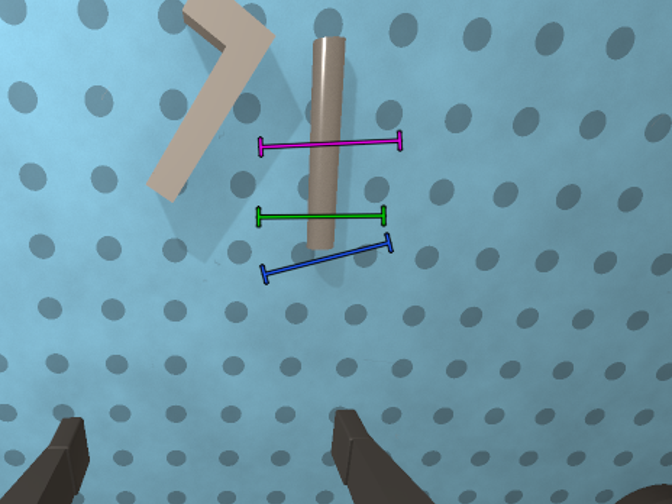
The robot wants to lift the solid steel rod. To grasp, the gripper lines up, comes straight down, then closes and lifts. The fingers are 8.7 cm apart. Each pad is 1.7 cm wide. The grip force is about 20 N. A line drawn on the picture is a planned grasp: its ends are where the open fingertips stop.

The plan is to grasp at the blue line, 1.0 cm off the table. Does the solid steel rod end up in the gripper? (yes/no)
no
